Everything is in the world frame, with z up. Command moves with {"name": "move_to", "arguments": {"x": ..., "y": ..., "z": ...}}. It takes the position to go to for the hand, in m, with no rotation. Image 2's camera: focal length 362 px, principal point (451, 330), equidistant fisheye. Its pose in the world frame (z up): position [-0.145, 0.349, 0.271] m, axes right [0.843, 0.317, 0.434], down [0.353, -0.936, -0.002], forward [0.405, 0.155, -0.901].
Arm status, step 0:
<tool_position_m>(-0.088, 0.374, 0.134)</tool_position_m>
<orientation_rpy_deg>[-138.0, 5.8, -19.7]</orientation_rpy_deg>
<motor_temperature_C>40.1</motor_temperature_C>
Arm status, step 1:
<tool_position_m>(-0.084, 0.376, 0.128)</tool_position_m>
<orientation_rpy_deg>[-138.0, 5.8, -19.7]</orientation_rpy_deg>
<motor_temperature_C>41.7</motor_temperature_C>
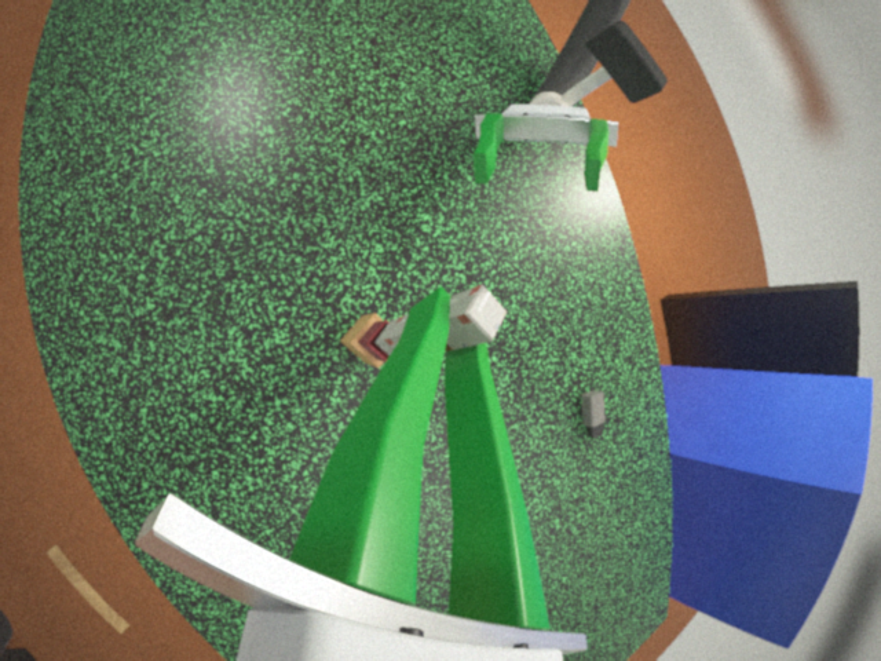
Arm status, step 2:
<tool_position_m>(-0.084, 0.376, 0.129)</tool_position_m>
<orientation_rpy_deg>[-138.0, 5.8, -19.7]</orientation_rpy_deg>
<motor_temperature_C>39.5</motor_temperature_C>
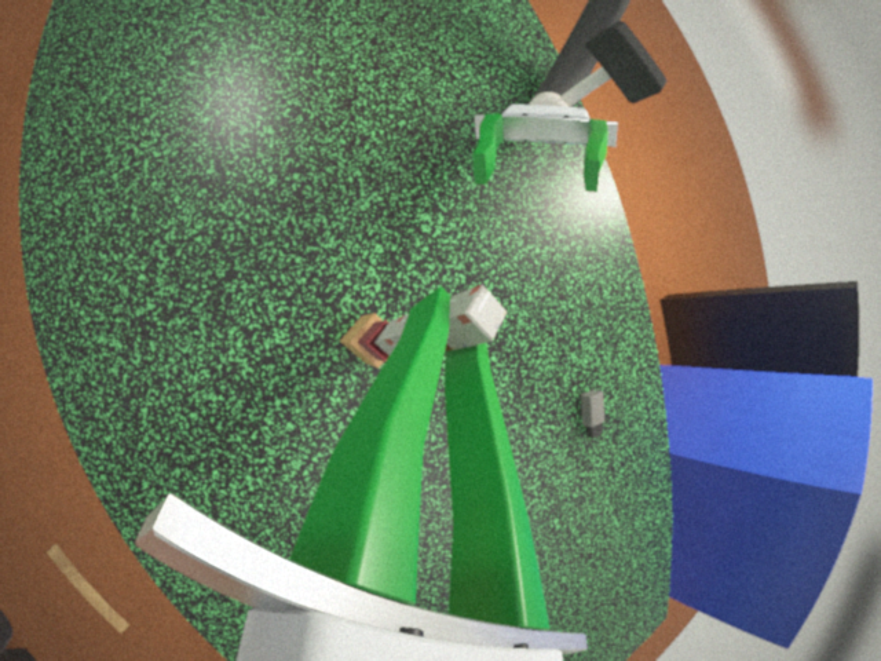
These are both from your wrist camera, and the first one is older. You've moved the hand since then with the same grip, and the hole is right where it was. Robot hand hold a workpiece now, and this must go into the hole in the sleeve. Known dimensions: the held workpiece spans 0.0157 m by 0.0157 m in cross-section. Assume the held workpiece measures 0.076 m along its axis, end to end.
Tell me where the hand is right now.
(-0.084, 0.376, 0.129)
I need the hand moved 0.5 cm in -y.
{"name": "move_to", "arguments": {"x": -0.084, "y": 0.371, "z": 0.129}}
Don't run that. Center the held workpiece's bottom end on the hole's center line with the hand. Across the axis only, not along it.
{"name": "move_to", "arguments": {"x": -0.083, "y": 0.376, "z": 0.129}}
